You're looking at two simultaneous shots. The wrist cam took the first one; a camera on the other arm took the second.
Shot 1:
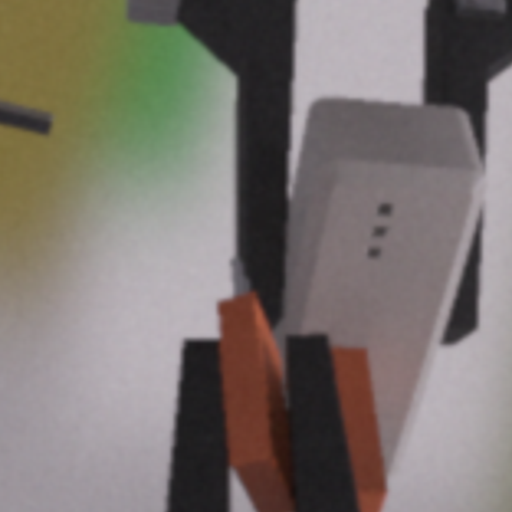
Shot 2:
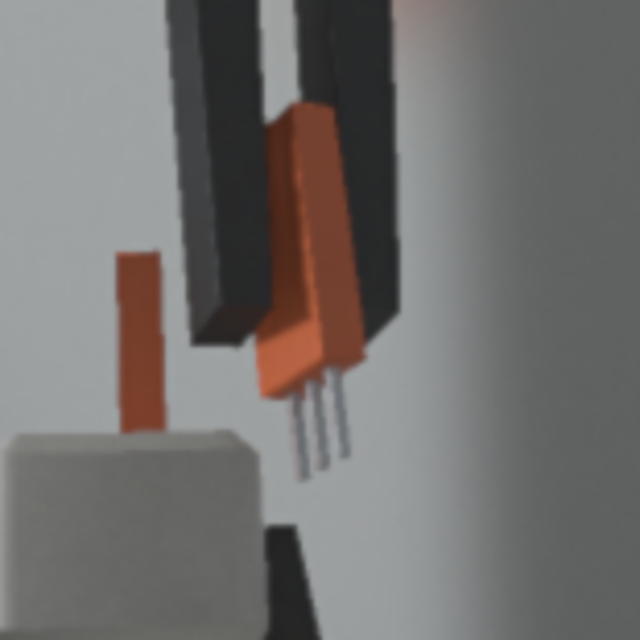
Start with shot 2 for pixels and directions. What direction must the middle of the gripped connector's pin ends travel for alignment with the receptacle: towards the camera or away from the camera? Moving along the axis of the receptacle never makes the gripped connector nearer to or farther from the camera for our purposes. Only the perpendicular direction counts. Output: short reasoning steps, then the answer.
Shot 2: tip at x=322, y=468, receptacle at x=146, y=453
Shot 1: tip at x=243, y=279, receptacle at x=378, y=232
Let g be the gap along the axis, d the offset away from shot 2's camera, and s the offset to the right in shot 2
s ≈ 14.9 mm
In shot 2 it looks -1.9 mm out along the axis: 0.97 g - 0.24 d + 0.01 s = -1.9
In shot 1 it looks 2.9 mm out along the axis: 0.64 g + 0.71 d - 0.3 s = 2.9
Solving: g = 0.4 mm, d = 10.0 mm
So: Towards
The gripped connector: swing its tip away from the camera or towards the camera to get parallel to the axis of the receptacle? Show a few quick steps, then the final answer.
Tip at x=322, y=468
30 mm back along its center line: x=287, y=165
If it were straight, that would be at x=302, y=160
The difference has a component of 4.2 px away from the camera
At about 4.21 px/mm, that's 4.2 / 4.21 = 1.0 mm
Its back end leans asin(1.0 / 30) = 2° that way, so its tip points towards the camera
So: Away
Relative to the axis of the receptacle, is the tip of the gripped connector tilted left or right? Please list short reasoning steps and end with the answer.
Tip at x=322, y=468
30 mm back along its center line: x=287, y=165
If it were straight, that would be at x=302, y=160
The difference has a component of 15.1 px left
At about 10.55 px/mm, that's 15.1 / 10.55 = 1.4 mm
Its back end leans asin(1.4 / 30) = 3° that way, so its tip points right
So: Right
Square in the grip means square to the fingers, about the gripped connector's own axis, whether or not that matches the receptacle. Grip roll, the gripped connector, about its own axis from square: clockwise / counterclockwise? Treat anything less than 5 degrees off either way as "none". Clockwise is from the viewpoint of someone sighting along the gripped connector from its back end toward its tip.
Counterclockwise
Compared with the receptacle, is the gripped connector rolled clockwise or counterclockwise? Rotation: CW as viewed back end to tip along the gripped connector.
Counterclockwise
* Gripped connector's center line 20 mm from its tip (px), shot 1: x=255, y=397
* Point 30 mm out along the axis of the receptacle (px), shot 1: x=410, y=406
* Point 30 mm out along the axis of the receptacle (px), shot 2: x=138, y=127
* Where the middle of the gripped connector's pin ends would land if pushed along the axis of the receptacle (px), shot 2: x=323, y=473
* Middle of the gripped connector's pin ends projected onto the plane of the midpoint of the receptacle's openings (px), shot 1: x=243, y=277
